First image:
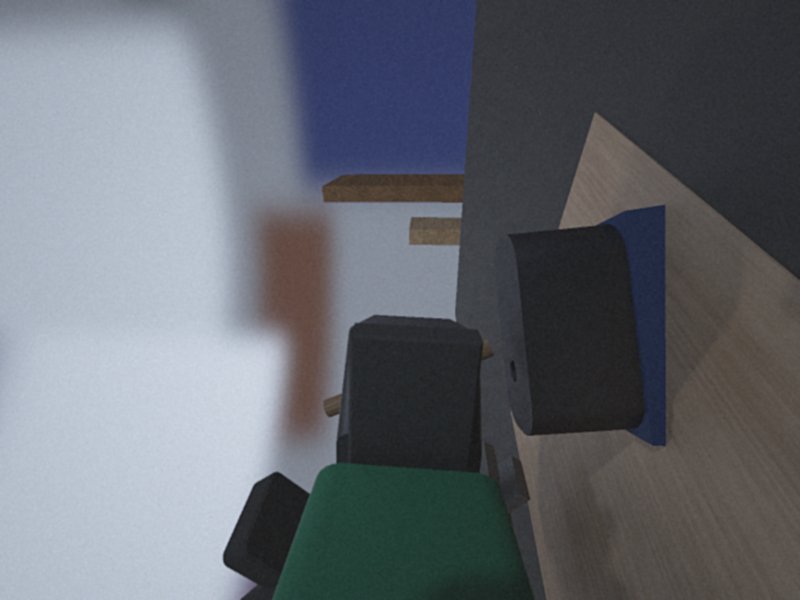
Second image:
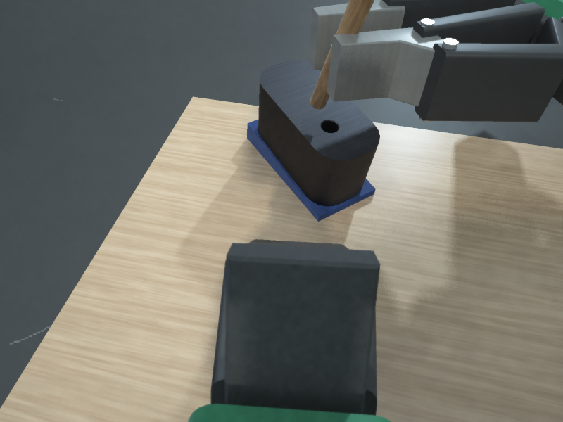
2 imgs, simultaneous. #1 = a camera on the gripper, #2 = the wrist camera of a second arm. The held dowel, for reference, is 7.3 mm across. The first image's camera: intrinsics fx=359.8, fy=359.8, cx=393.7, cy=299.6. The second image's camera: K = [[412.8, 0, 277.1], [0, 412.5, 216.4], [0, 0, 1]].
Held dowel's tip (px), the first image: (490, 346)
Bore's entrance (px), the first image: (513, 371)
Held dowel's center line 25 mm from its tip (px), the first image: (427, 370)
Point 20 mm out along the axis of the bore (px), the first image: (458, 375)
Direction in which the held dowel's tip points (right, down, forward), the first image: [0.92, -0.38, -0.12]
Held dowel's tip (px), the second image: (317, 102)
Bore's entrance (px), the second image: (329, 126)
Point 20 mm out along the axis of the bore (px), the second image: (337, 90)
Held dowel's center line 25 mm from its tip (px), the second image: (333, 66)
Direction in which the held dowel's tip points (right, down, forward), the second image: [-0.15, 0.29, 0.94]
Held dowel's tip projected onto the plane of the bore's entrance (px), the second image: (315, 114)
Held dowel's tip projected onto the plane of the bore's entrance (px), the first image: (509, 345)

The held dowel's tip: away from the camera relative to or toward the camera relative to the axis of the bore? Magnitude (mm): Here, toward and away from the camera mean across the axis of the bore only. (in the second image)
6 mm away

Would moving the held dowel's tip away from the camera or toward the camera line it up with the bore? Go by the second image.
Toward

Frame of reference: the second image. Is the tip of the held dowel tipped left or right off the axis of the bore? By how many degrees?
8° left

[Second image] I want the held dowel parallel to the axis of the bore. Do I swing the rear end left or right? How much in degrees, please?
8° left

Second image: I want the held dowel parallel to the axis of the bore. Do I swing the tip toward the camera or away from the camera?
Toward
